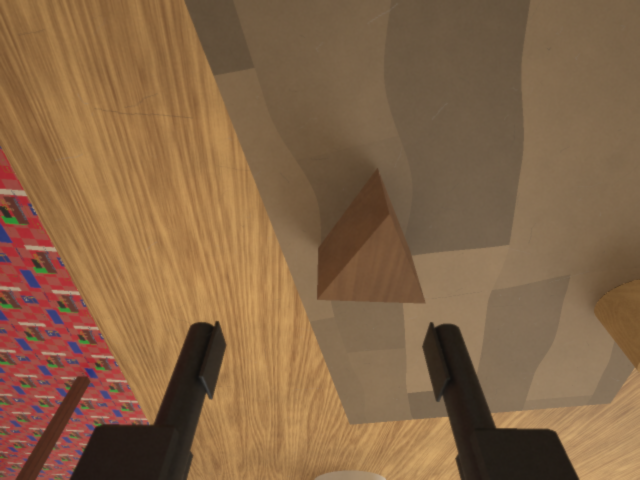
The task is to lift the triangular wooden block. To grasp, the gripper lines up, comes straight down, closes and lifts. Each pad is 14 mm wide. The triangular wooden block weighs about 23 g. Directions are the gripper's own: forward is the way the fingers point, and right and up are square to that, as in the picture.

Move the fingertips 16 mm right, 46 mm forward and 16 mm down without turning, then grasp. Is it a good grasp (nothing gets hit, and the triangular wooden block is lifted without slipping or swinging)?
Yes
